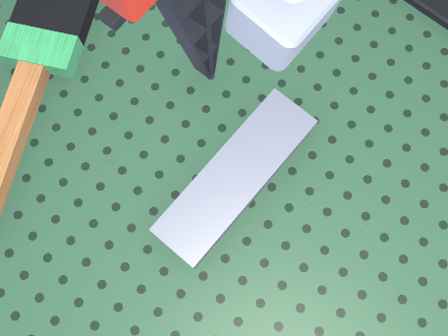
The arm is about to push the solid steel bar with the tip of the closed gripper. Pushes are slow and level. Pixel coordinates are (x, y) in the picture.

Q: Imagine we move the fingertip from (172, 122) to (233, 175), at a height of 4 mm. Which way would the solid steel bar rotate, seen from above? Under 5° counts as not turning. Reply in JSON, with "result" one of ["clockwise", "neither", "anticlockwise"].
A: {"result": "neither"}
